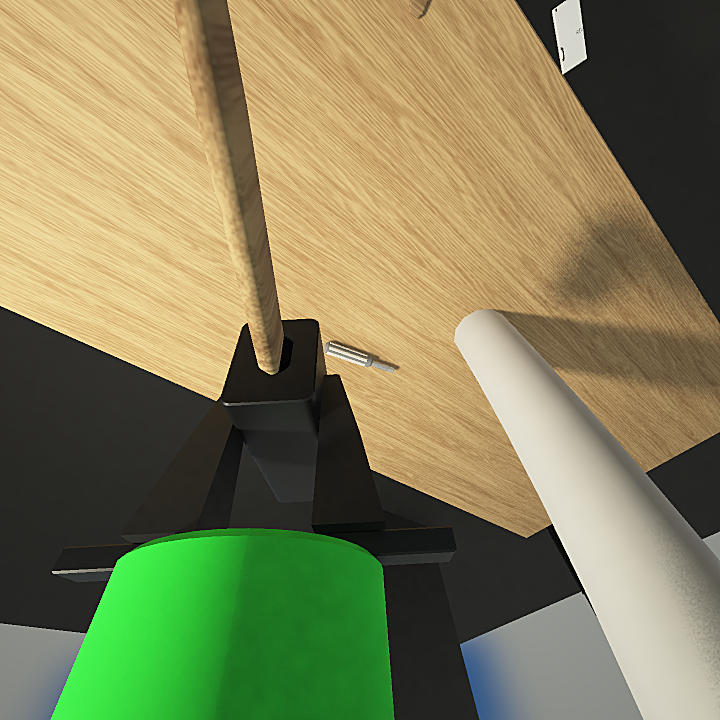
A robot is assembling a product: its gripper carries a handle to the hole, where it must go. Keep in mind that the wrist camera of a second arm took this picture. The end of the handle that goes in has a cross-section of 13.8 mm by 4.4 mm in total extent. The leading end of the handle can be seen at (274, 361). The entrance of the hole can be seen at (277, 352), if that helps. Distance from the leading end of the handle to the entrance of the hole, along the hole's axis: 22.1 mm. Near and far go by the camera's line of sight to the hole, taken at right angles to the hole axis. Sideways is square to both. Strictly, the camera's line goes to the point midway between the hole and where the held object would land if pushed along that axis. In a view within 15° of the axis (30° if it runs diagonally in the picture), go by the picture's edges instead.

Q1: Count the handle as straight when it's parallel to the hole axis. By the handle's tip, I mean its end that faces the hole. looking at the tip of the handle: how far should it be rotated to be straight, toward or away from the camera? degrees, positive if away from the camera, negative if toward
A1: +2°
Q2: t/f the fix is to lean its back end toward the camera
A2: true
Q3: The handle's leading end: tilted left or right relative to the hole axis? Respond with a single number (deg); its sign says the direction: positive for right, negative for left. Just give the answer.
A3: -5
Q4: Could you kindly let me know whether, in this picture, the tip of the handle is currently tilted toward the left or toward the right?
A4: The tip is tilted toward the left.
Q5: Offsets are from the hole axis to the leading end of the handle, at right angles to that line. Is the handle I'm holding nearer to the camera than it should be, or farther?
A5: It's nearer than it should be.
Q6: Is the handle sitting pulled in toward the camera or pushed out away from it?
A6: Pulled in toward the camera, 26.4 mm.
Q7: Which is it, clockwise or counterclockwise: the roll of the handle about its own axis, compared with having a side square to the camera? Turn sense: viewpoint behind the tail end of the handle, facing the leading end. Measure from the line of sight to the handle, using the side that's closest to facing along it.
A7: Clockwise
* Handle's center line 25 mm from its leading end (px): (254, 263)
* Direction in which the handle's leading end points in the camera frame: [-0.04, 0.72, 0.69]
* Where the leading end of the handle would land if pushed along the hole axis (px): (291, 414)
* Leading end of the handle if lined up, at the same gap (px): (260, 298)
